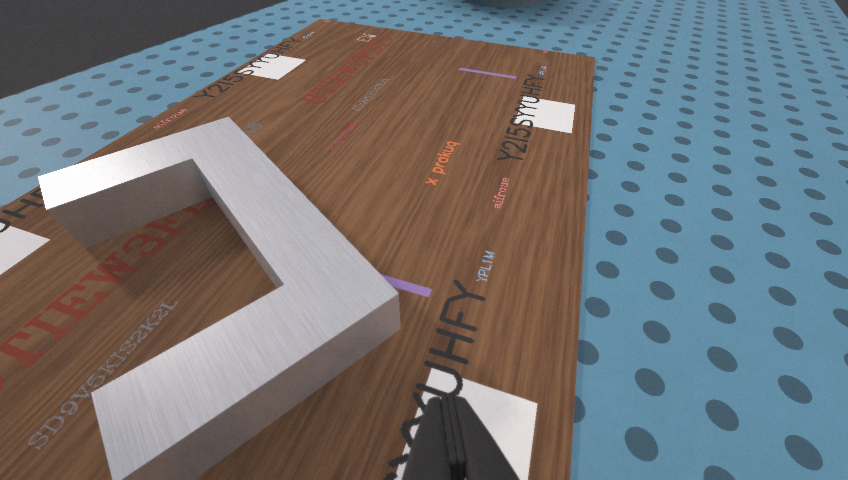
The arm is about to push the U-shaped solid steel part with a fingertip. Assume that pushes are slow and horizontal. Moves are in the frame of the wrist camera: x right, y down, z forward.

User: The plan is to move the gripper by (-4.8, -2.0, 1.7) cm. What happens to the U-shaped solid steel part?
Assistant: It slides along with almost no turn.
